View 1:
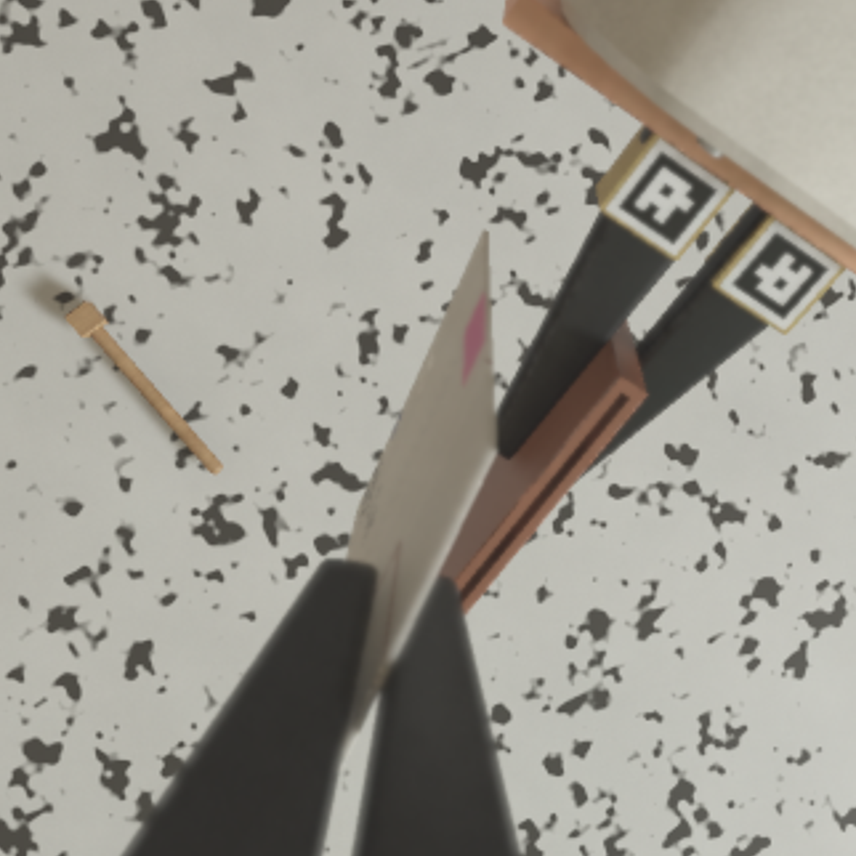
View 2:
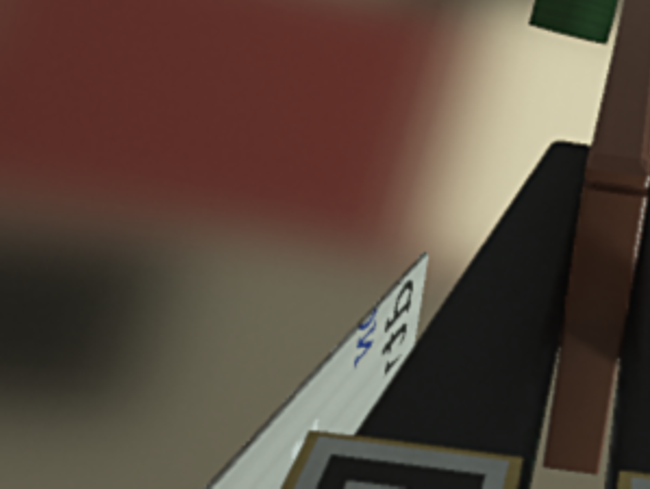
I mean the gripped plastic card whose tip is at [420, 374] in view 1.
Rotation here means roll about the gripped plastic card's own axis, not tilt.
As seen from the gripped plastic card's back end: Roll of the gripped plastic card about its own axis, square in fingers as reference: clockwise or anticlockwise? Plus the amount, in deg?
13 deg clockwise
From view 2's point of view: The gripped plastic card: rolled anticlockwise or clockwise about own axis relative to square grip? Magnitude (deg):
13 deg anticlockwise
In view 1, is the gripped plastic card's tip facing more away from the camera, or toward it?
away
